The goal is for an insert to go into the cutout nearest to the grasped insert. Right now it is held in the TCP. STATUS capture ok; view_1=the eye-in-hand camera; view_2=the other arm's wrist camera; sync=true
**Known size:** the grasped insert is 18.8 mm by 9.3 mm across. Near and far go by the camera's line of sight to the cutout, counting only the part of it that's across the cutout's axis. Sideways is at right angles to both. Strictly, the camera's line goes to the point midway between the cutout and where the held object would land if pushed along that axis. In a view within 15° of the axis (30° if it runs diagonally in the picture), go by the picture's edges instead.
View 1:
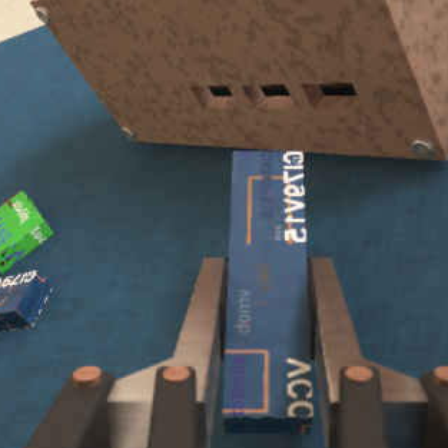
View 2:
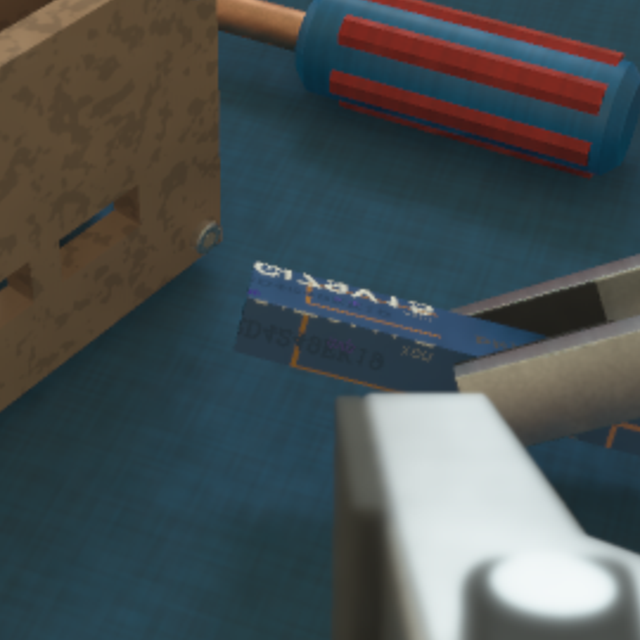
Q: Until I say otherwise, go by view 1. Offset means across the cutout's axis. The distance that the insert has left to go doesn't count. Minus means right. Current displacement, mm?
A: 2.8 mm
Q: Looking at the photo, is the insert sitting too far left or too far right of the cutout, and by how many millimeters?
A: Too far left, 2.8 mm
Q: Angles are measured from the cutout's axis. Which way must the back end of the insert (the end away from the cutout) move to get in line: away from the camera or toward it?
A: Away from the camera
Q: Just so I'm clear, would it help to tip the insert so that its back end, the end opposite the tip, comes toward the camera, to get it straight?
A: No
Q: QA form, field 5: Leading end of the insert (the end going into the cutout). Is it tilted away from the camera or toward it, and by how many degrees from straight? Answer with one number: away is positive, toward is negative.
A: 19°
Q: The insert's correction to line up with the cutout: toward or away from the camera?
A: Away
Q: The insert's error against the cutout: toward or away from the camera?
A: Toward
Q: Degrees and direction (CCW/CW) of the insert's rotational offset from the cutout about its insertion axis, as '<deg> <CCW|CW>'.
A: 29 CW
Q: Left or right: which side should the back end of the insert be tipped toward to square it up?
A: Left
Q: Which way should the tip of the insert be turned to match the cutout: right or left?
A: Right
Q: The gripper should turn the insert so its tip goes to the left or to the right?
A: So the tip goes to the right.
